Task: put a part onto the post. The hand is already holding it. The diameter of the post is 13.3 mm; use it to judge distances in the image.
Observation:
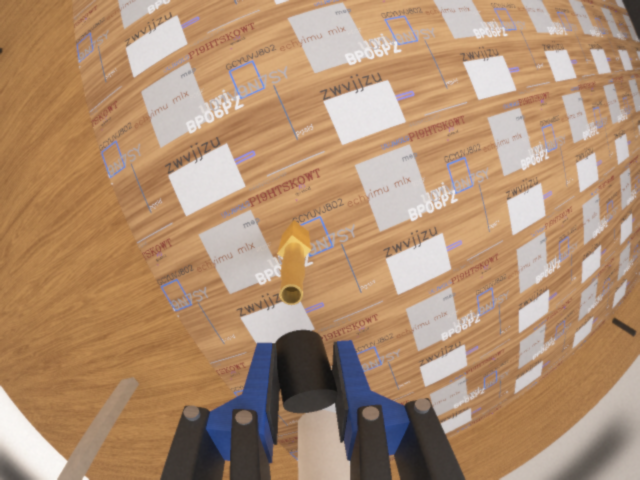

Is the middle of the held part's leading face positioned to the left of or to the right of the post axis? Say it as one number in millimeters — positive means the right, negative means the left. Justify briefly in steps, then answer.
Leading end at (298, 344), post at (291, 295)
Gap along the axis ≈ 48.2 mm
Pushed straight on, it lands at (298, 293)
Its miss has a component of 7.2 px to the right
Scale that way ≈ 1.78 px/mm
Offset = 7.2 / 1.78 = 4.0 mm
=> 4.0

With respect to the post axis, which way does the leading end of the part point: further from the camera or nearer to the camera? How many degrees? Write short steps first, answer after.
Leading end at (298, 344)
20 mm back along its center line: (308, 387)
If it were straight, that would be at (298, 377)
The difference has a component of 11.5 px further from the camera
At about 1.96 px/mm, that's 11.5 / 1.96 = 5.9 mm
Its rear end leans asin(5.9 / 20) = 17° that way, so its leading end points nearer to the camera
=> Nearer, 17°

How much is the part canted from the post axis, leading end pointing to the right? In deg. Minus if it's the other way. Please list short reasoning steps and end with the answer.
Leading end at (298, 344)
20 mm back along its center line: (308, 387)
If it were straight, that would be at (298, 377)
The difference has a component of 10.1 px to the right
At about 2.86 px/mm, that's 10.1 / 2.86 = 3.5 mm
Its rear end leans asin(3.5 / 20) = 10° that way, so its leading end points to the left
=> -10

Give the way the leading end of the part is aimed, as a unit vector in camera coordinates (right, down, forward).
[-0.22, -0.52, 0.83]

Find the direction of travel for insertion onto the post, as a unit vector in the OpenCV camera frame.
[-0.06, -0.24, 0.97]

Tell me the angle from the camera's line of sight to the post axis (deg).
26°

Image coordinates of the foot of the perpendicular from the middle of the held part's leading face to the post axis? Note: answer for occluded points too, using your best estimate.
(288, 346)
